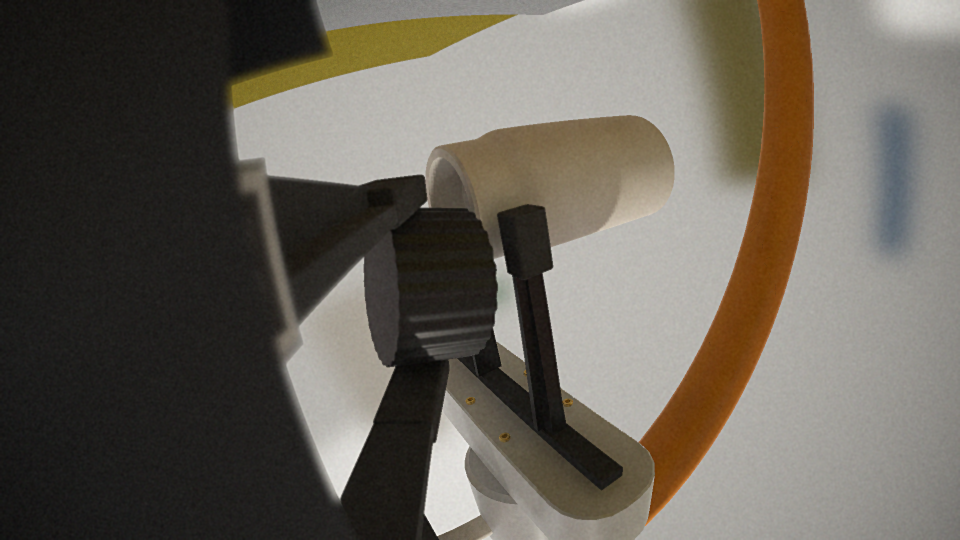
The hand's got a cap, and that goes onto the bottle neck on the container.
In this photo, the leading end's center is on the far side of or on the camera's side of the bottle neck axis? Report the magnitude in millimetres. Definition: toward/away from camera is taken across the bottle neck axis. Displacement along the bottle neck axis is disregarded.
9.3 mm to the camera's side

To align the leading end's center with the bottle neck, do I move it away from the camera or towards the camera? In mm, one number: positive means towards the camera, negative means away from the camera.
-9.3

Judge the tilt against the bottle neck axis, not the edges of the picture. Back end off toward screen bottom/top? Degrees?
Toward screen top, 14°

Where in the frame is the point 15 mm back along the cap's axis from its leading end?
[420, 284]

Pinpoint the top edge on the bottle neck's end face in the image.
[432, 151]

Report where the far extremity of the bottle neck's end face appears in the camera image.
[431, 217]

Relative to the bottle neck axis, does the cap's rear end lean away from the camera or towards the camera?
towards

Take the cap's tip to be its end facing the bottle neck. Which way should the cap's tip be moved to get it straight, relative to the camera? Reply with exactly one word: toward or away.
toward

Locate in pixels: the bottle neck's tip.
[448, 207]

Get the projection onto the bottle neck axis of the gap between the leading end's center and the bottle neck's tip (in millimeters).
6.7

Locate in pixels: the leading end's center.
[461, 282]

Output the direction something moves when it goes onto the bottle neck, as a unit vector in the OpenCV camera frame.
[0.87, -0.29, 0.39]

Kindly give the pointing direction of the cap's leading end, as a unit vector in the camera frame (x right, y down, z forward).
[0.89, -0.05, 0.46]

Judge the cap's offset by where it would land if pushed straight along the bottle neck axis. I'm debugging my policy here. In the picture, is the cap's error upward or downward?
Downward

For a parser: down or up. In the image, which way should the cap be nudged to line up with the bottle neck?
up

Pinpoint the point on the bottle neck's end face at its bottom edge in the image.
[465, 265]

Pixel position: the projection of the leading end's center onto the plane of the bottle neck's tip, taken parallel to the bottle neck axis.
[478, 276]
